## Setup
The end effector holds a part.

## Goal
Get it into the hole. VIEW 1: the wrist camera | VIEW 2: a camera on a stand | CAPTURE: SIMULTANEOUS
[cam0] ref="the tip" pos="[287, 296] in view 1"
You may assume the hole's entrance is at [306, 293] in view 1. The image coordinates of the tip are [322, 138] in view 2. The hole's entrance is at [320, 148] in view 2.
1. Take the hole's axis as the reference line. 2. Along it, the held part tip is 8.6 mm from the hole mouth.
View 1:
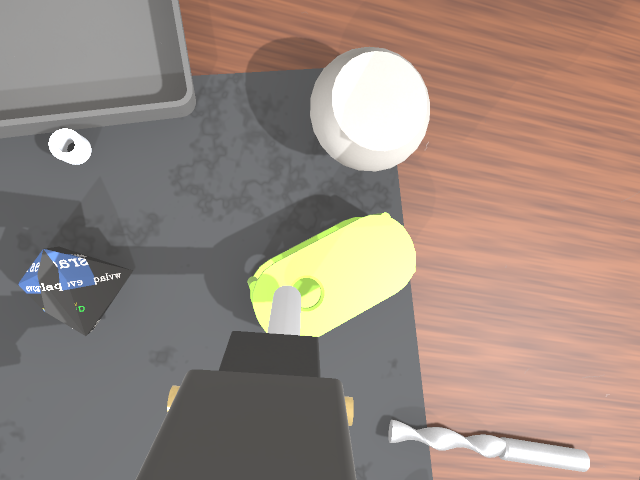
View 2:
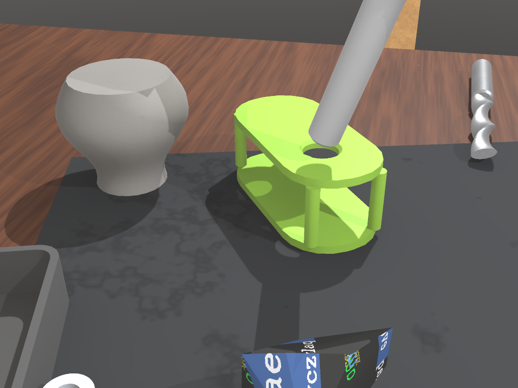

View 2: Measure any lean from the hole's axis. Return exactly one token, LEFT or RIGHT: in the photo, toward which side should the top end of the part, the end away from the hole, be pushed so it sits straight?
LEFT
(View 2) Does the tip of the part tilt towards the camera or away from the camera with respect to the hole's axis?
Away
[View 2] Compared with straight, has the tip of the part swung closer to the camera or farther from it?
farther
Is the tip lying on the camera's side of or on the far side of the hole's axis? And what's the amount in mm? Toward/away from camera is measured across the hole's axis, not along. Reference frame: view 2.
9 mm to the camera's side
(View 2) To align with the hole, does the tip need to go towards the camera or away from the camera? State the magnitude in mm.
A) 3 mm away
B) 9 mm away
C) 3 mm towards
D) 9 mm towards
B
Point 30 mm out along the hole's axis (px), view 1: [319, 303]
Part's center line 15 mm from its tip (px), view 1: [285, 313]
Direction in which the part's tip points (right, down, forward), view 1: [-0.02, -0.31, 0.95]
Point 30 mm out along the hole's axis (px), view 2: [324, 69]
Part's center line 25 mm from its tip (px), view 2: [349, 78]
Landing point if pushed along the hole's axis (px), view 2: [321, 160]
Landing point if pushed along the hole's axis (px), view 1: [284, 294]
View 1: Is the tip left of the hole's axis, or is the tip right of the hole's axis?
Left
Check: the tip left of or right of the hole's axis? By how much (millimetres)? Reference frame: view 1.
9 mm left
